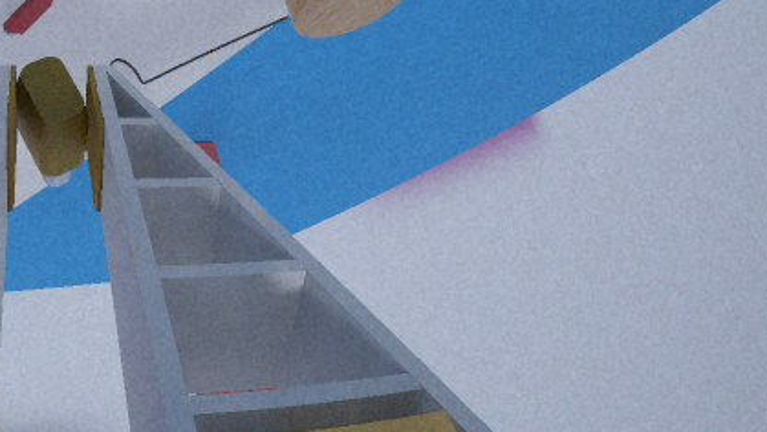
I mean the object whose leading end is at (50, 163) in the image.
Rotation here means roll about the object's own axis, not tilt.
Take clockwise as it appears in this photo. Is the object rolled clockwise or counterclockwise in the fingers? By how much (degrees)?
25° counterclockwise
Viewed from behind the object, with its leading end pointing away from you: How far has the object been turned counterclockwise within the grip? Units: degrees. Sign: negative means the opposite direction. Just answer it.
+25
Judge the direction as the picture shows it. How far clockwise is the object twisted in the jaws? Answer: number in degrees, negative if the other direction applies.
-25
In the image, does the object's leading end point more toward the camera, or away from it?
away
